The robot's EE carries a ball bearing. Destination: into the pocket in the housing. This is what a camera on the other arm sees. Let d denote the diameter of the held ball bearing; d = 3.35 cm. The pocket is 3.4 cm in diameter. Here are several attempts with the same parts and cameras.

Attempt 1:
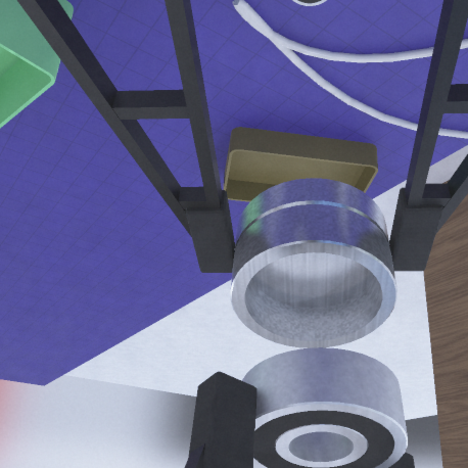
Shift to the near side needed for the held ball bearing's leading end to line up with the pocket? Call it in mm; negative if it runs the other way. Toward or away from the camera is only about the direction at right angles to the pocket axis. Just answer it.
-2.7

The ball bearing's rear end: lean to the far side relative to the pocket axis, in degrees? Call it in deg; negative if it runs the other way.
0

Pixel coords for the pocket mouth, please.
[313, 300]

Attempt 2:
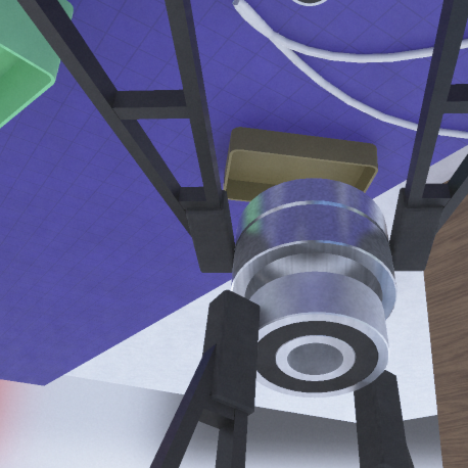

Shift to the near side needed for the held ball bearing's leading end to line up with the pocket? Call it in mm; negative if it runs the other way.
0.0

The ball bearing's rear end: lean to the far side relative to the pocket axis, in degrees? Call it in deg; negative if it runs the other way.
0

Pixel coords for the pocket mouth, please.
[313, 300]

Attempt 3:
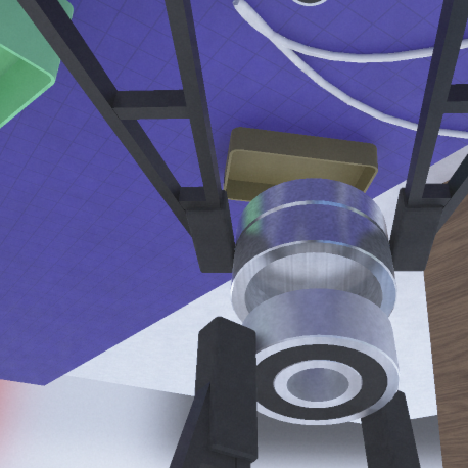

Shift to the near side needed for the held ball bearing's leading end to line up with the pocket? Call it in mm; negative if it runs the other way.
-6.6

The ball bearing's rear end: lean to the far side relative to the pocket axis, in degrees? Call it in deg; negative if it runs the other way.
0

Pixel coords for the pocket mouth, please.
[313, 300]

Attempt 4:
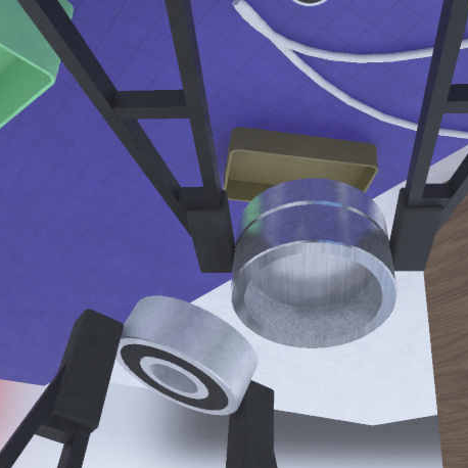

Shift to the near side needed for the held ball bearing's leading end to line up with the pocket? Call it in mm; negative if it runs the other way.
+8.6

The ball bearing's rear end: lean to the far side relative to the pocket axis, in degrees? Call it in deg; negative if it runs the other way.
+9

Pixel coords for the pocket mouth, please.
[313, 300]

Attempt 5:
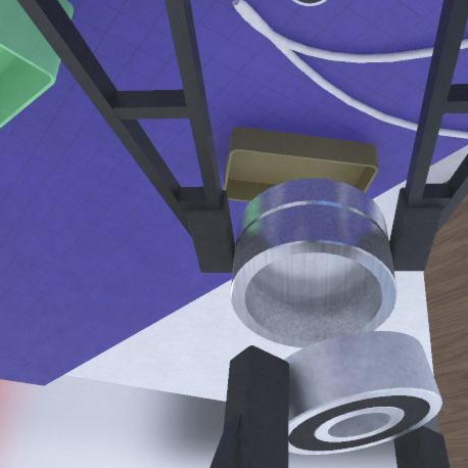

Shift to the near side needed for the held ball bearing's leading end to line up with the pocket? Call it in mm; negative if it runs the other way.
-6.6

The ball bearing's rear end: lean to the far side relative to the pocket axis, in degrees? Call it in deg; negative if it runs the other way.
+10

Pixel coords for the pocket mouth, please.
[313, 300]

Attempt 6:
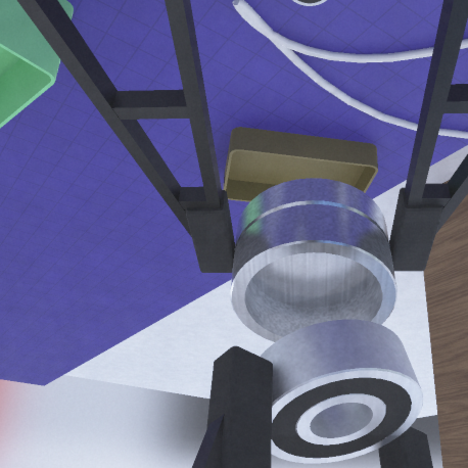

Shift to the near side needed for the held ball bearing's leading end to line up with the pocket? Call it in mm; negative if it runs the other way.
-5.3

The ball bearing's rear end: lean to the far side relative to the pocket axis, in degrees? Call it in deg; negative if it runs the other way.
-1

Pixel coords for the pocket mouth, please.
[313, 300]

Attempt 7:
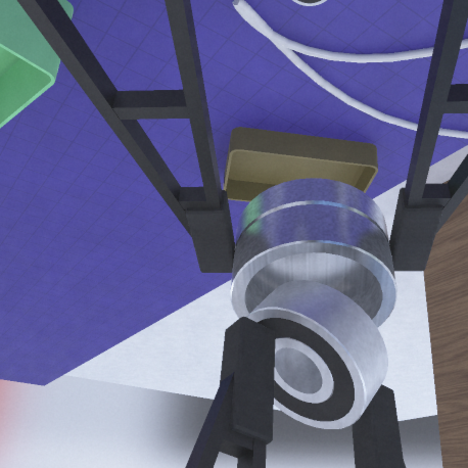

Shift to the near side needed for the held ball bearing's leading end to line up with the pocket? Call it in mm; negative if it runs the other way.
+2.9

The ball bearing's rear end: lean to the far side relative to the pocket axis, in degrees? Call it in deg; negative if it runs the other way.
-13

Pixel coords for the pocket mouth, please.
[313, 300]

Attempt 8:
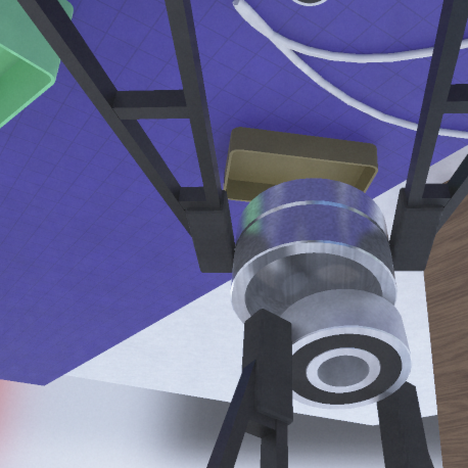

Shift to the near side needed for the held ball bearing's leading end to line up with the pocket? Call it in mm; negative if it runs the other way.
+11.6

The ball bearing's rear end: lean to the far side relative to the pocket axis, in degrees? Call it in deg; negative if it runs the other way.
-3

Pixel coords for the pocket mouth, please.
[313, 300]
